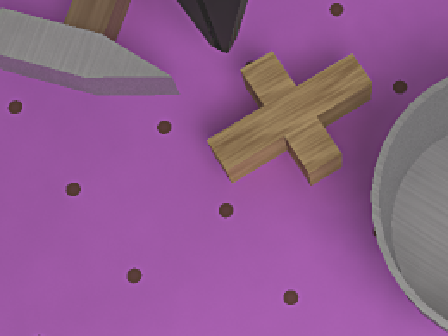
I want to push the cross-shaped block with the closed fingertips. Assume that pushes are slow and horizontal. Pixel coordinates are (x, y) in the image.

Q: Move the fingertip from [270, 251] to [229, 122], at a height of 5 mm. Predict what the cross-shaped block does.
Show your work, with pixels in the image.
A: In the image, it goes mostly up.
The center of mass is at [291, 118]. Projected to the push's height, it's at [292, 123].
The push's line passes left of the center of mass.
Pushing up, left of the center of mass, turns it clockwise.
Answer: It slides, and turns clockwise by about 40° (seen from above).
